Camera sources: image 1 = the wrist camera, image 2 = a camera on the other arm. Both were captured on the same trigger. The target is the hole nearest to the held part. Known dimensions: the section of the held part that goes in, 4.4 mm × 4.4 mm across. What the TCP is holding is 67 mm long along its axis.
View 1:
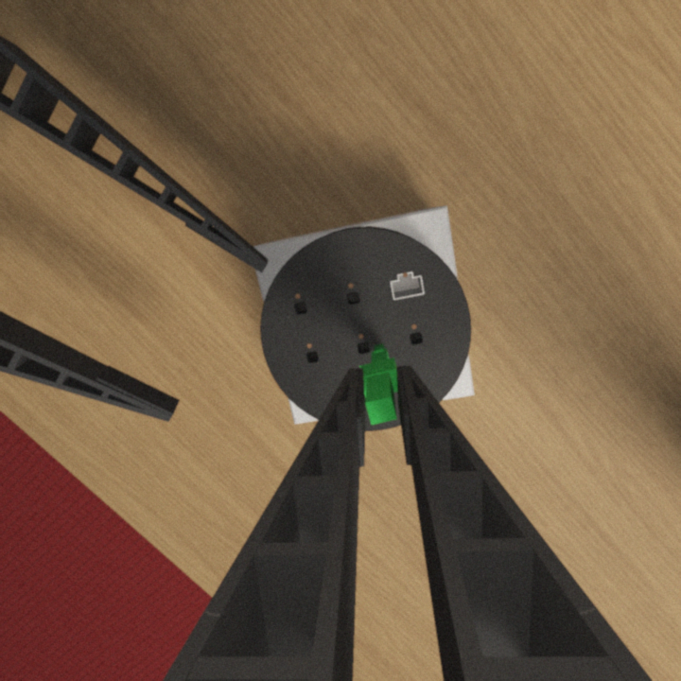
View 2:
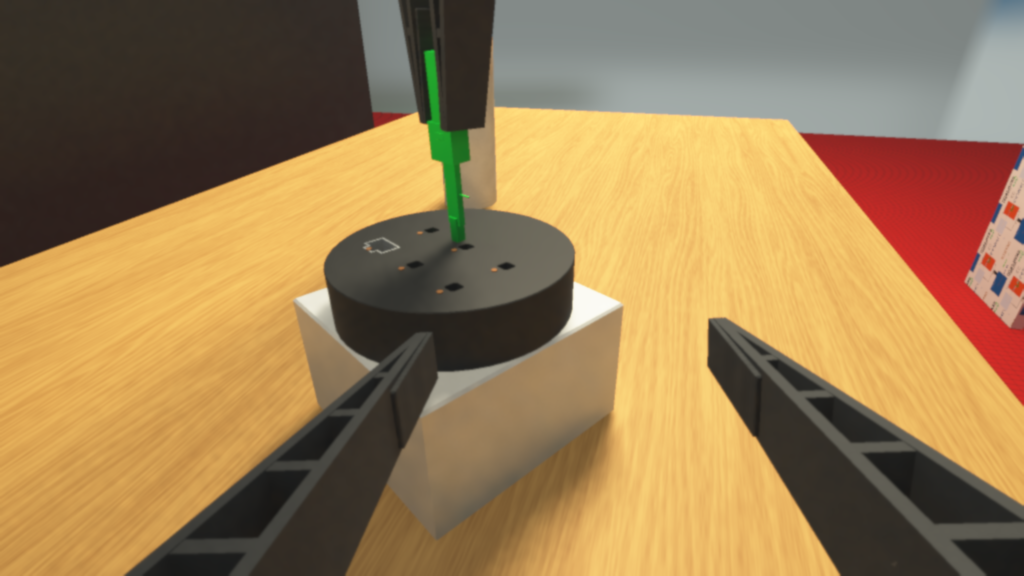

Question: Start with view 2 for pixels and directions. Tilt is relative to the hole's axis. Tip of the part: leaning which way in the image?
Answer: Right

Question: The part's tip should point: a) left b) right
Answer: a

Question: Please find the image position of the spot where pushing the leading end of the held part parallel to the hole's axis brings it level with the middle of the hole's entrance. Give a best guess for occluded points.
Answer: (458, 240)

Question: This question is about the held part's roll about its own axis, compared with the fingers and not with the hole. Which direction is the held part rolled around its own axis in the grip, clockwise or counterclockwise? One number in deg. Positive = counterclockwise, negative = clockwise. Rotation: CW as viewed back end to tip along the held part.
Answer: +11

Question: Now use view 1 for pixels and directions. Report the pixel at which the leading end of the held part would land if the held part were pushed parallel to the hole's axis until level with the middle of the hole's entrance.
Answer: (379, 348)

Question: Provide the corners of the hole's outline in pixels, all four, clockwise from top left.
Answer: (356, 343), (368, 341), (370, 352), (358, 354)

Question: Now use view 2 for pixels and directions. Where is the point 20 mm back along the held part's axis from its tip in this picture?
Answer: (453, 190)

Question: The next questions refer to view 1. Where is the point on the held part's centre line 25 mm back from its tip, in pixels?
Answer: (380, 366)

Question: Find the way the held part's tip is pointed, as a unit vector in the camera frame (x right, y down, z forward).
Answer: [0.07, -0.22, 0.97]

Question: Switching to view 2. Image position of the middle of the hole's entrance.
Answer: (466, 246)

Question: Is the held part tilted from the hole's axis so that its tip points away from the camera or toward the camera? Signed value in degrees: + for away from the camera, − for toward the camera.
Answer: +1

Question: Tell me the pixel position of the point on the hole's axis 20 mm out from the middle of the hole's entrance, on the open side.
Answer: (463, 195)

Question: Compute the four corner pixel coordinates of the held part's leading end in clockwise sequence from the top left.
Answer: (450, 240), (459, 236), (466, 239), (458, 243)

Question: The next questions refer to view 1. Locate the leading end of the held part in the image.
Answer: (379, 348)

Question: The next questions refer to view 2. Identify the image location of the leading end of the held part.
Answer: (458, 239)

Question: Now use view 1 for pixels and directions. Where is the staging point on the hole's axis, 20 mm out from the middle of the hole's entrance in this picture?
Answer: (362, 363)

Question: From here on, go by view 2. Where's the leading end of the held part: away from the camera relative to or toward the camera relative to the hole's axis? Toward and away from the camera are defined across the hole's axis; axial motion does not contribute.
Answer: away

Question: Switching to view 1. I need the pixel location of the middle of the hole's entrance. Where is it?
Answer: (363, 348)

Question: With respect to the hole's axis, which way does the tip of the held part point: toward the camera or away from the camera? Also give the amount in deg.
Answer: 2° away
